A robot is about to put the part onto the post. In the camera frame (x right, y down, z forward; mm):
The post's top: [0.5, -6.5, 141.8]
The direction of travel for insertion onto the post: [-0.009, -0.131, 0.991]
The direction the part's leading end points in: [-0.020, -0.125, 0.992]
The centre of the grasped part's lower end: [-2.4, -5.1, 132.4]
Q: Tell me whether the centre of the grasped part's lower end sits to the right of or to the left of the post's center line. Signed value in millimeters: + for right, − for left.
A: -3.0
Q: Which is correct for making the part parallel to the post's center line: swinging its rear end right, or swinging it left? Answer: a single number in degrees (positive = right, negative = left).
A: -1
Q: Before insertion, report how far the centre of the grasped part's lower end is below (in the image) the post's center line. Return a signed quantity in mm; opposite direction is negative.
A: 0.1
